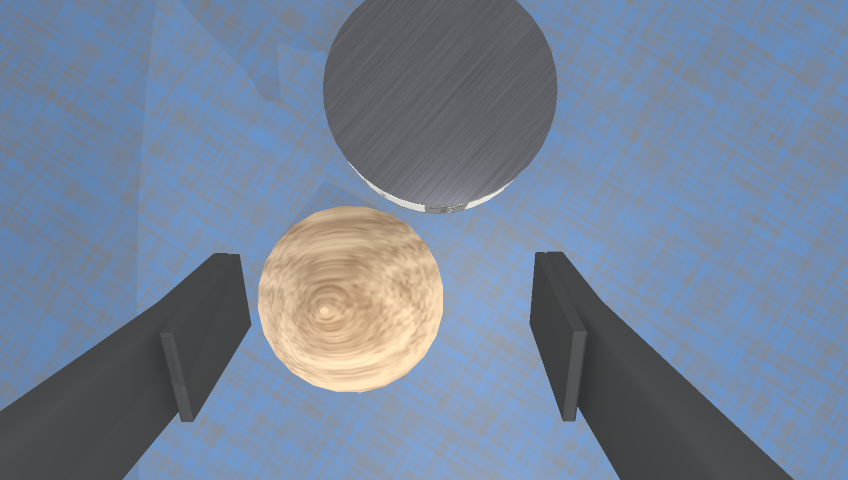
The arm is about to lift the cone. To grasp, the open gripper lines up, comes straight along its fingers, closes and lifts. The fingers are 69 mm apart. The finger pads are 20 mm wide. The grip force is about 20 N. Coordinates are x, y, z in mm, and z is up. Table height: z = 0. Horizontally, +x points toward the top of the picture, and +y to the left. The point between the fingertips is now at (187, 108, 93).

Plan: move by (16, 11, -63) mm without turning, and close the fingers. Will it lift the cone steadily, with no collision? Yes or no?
No

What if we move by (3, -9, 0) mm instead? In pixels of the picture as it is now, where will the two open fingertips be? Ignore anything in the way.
(283, 276) and (568, 274)

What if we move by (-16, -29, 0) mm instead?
(367, 356) and (655, 356)

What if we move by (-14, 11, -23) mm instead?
(235, 333) and (476, 332)

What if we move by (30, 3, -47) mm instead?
(289, 191) and (493, 190)

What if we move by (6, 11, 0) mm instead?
(201, 265) and (485, 263)

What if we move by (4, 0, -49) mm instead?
(298, 271) and (502, 270)

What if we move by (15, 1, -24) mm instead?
(272, 233) and (510, 232)
